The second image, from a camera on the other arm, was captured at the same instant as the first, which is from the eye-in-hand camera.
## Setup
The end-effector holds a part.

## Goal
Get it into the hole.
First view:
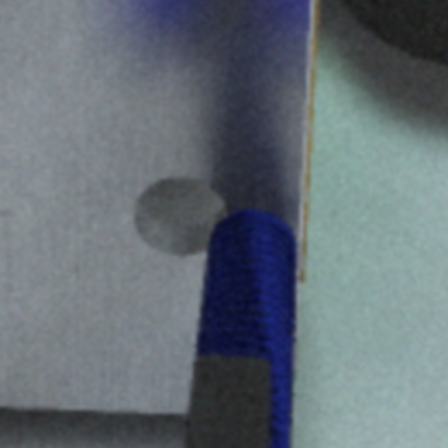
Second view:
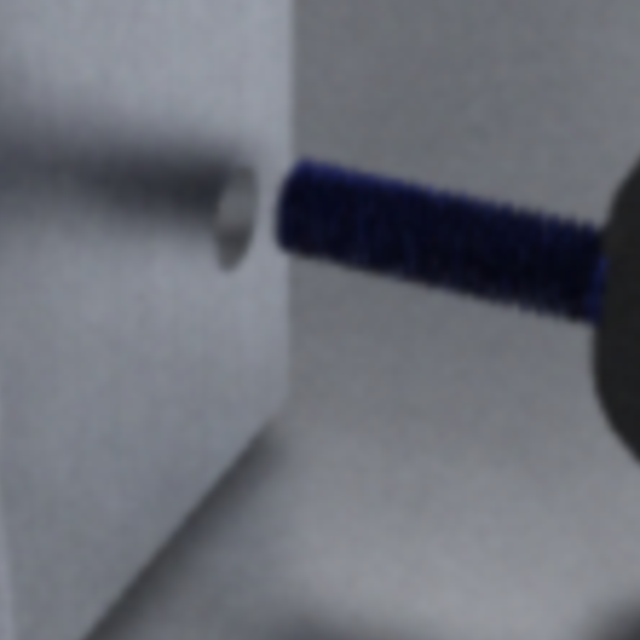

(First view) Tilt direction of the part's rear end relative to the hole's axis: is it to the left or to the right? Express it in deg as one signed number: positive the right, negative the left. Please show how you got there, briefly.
Tip at (253, 244)
20 mm back along its center line: (243, 372)
If it were straight, that would be at (254, 370)
The difference has a component of 11.0 px to the left
At about 10.26 px/mm, that's 11.0 / 10.26 = 1.1 mm
Its rear end leans asin(1.1 / 20) = 3° that way, so its tip points to the right
=> -3

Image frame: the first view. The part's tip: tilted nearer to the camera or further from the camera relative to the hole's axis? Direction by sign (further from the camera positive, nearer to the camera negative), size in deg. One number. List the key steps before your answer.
Tip at (253, 244)
20 mm back along its center line: (243, 372)
If it were straight, that would be at (254, 370)
The difference has a component of 2.9 px further from the camera
At about 8.38 px/mm, that's 2.9 / 8.38 = 0.3 mm
Its rear end leans asin(0.3 / 20) = 1° that way, so its tip points nearer to the camera
=> -1

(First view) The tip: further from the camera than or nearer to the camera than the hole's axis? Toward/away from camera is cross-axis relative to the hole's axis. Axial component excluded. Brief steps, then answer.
The first view: tip at (253, 244), hole at (180, 216)
The second view: tip at (293, 205), hole at (237, 219)
Let g be the gap along the axis, d the offset away from the first view's camera, and s the offset to the right in the first view
s ≈ 8.0 mm
In the first view it looks 2.5 mm out along the axis: 0.58 g + 0.82 d - 0.03 s = 2.5
In the second view it looks 5.2 mm out along the axis: 0.93 g + 0.18 d + 0.33 s = 5.2
Solving: g = 2.4 mm, d = 1.6 mm
=> Further
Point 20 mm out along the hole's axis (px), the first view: (173, 337)
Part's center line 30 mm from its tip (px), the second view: (582, 272)
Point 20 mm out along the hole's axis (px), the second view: (433, 257)
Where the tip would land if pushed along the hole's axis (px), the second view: (270, 201)
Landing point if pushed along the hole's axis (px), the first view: (252, 231)
